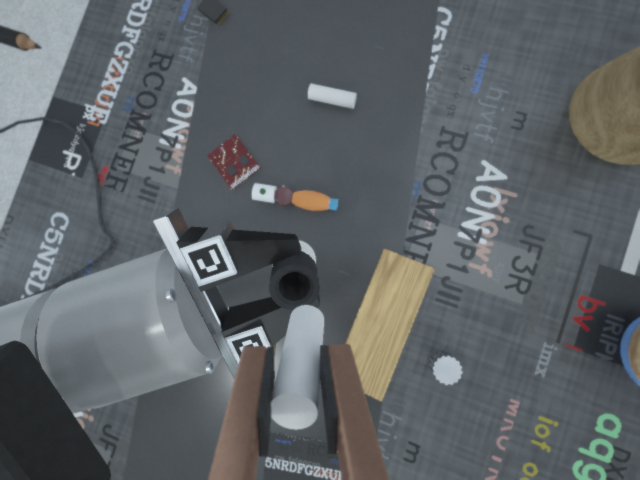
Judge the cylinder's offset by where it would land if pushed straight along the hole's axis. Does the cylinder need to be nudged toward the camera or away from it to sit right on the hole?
Toward it
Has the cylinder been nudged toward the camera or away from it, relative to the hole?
Away from it
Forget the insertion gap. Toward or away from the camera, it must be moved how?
Toward the camera
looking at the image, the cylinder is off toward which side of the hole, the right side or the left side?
the right side
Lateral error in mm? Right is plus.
4.4 mm
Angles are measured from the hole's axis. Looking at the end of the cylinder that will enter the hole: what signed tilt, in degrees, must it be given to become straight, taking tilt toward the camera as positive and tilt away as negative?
-2.4°
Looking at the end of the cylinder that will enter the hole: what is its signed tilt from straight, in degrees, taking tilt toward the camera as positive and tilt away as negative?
2.4°
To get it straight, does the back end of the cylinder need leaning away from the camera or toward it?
Toward the camera
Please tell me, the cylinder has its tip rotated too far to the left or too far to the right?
Too far to the right.
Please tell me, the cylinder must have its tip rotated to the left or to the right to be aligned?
To the left.
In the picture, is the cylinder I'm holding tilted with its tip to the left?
No
